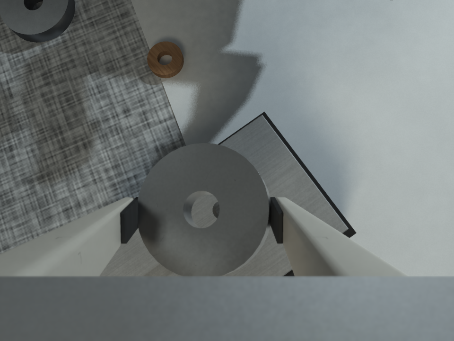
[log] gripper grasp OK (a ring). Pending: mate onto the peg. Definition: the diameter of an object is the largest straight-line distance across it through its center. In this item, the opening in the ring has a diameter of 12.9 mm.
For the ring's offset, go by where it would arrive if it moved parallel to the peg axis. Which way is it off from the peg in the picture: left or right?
Left

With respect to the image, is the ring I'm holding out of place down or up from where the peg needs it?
down

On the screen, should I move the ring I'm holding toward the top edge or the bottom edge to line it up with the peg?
top

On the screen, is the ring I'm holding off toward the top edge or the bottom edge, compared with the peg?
bottom

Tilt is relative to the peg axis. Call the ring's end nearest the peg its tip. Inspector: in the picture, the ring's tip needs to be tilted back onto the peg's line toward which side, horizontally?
Left
